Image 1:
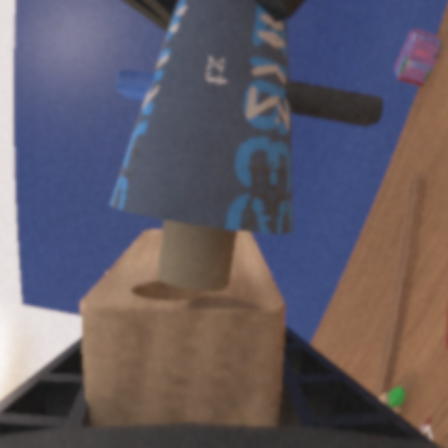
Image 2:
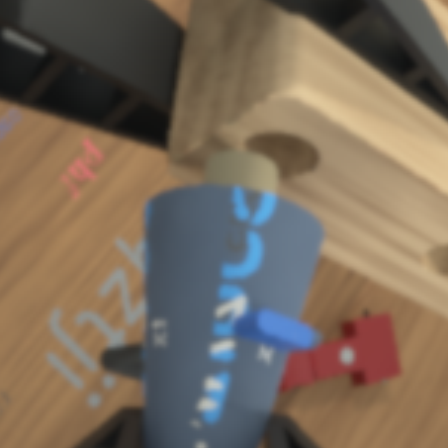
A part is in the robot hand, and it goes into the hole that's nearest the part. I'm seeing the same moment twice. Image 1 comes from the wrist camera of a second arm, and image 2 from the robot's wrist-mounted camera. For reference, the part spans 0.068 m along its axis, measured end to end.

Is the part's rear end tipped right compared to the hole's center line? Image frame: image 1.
yes

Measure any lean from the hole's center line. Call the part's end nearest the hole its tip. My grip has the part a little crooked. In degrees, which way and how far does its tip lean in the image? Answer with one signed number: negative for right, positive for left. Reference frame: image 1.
8°

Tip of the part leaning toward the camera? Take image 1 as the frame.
Yes

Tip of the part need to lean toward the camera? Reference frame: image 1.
No

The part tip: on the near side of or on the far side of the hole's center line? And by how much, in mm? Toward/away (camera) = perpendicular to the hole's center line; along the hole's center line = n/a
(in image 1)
near side, 4.1 mm
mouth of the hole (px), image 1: (171, 289)
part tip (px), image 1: (192, 282)
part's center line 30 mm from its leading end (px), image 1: (222, 74)
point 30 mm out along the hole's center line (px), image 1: (172, 90)
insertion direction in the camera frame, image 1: [-0.01, 0.99, 0.15]
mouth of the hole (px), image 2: (277, 156)
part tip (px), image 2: (242, 166)
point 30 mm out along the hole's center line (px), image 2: (265, 344)
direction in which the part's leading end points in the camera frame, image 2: [0.15, -0.93, 0.33]
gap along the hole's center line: 2.2 mm
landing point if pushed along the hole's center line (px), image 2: (243, 154)
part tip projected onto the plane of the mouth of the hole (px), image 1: (191, 296)
